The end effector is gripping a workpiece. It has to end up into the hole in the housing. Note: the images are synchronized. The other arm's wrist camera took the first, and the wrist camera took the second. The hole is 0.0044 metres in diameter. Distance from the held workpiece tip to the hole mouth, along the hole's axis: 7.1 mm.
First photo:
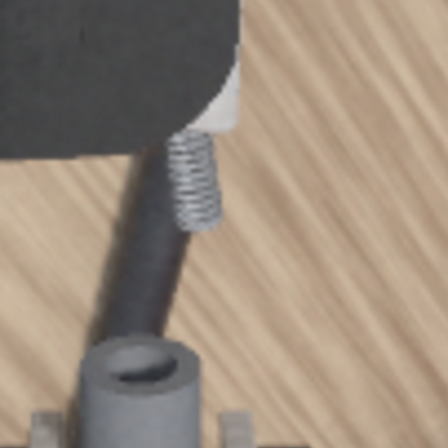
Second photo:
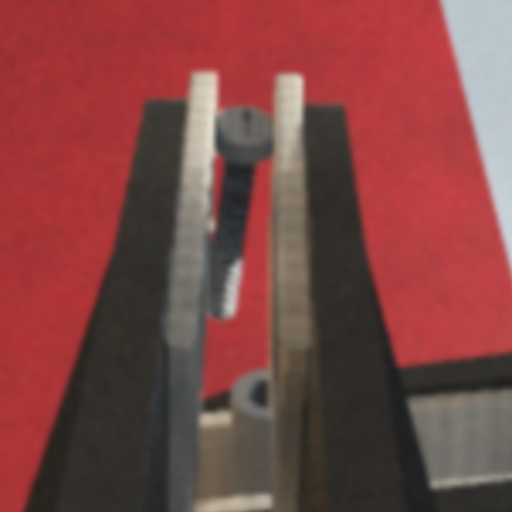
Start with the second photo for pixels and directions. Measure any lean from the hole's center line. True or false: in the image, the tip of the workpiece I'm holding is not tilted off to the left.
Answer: False
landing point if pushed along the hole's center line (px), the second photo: (216, 370)
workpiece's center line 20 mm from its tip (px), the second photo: (244, 138)
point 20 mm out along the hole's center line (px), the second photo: (281, 212)
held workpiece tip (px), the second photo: (218, 310)
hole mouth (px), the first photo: (140, 365)

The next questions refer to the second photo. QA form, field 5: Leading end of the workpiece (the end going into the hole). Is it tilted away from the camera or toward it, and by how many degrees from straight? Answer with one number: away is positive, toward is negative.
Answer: 7°

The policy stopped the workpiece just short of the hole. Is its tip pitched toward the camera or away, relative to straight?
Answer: Its tip is pitched away from the camera.
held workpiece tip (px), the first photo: (199, 220)
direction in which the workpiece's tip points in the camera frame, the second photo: [-0.14, 0.80, 0.58]
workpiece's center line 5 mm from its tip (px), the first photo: (189, 145)

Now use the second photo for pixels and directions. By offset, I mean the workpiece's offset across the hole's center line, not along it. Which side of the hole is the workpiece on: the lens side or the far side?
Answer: the far side

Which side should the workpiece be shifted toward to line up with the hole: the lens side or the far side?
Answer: the lens side
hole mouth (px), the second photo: (270, 393)
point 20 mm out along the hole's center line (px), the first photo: (139, 40)
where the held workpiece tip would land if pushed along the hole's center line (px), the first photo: (197, 324)
